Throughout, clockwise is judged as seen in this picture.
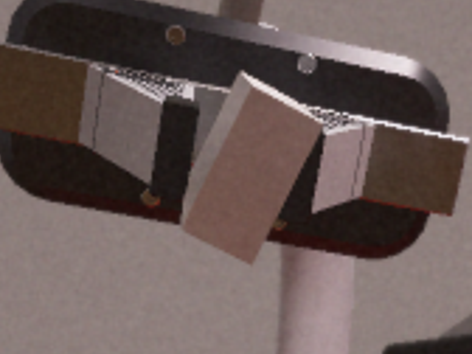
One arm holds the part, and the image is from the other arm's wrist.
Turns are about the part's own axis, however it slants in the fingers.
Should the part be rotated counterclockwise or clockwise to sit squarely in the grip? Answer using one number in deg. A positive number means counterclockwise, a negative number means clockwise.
17
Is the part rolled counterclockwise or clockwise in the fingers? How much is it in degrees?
Clockwise, 17°
